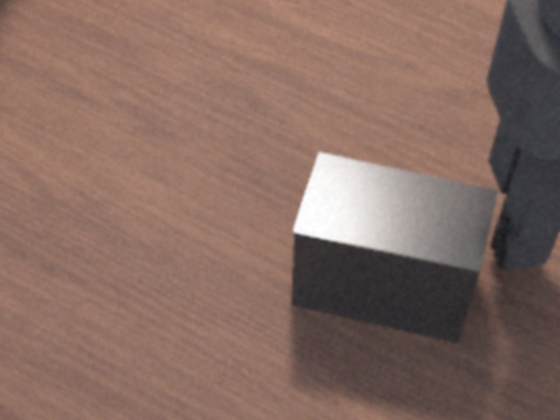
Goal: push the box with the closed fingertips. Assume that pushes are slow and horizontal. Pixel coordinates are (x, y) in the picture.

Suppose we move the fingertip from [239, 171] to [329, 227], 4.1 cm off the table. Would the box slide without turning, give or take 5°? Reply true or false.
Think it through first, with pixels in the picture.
In the picture, it goes mostly right.
The center of mass is at [390, 250]. Projected to the push's height, it's at [394, 223].
The push's line passes below the center of mass.
Pushing right, below the center of mass, turns it counterclockwise.
Answer: false
